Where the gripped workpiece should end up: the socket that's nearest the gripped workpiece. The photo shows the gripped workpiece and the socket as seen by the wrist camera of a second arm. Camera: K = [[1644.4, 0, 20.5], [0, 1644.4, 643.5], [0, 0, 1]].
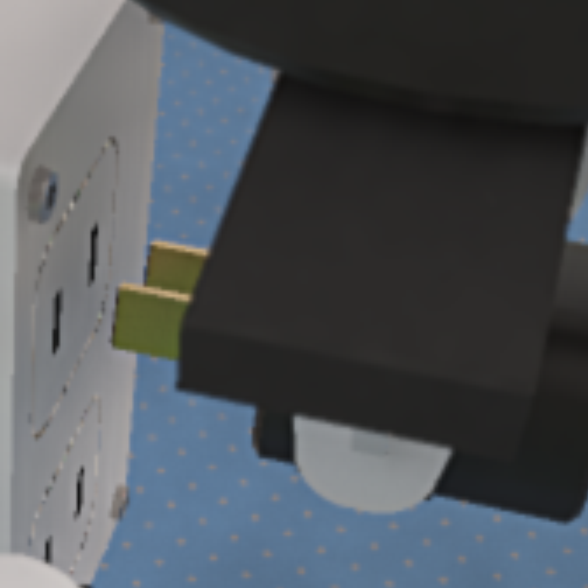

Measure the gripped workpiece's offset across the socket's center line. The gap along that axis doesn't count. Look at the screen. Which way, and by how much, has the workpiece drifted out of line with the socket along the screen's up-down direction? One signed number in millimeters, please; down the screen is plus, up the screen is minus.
-0.7 mm
